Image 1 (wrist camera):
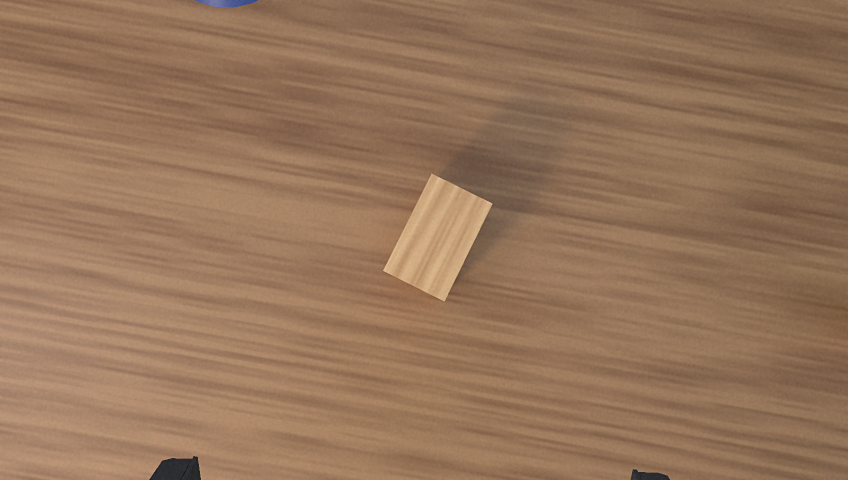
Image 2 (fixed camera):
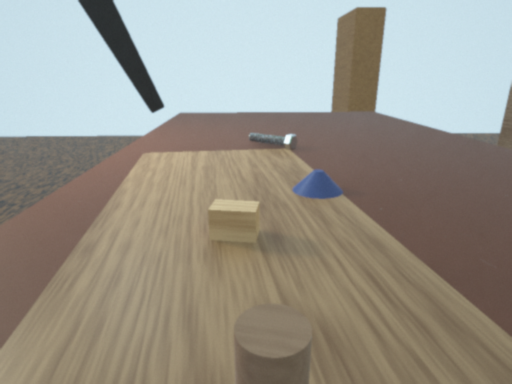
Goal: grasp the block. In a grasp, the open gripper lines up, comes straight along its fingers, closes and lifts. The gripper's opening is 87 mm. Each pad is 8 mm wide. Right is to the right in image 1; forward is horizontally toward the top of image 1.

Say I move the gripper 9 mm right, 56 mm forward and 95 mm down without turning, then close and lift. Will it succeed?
Yes
